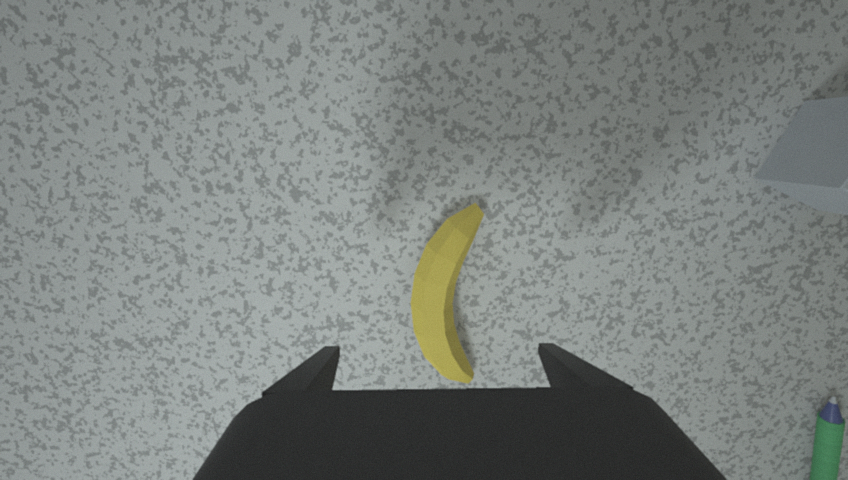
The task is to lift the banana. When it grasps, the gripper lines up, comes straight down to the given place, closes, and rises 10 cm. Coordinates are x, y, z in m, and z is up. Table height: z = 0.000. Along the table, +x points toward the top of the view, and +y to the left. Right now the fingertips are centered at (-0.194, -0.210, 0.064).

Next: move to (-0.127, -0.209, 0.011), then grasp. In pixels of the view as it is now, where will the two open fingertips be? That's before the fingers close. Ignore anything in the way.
(349, 201) and (516, 200)

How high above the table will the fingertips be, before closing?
0.011 m

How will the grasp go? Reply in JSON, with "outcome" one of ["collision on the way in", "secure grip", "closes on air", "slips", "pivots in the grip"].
{"outcome": "closes on air"}

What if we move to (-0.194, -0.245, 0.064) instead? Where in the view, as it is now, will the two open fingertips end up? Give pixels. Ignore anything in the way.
(408, 349) and (605, 347)

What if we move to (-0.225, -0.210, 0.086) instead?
(334, 436) and (547, 432)

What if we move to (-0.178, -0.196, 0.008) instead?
(335, 280) and (491, 278)

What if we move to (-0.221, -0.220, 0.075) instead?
(358, 411) and (559, 408)

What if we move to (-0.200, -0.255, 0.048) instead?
(428, 343) and (608, 341)

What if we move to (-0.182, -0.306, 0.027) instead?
(513, 296) and (679, 295)

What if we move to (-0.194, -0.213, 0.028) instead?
(356, 316) and (522, 314)

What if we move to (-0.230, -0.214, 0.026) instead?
(362, 368) and (521, 366)
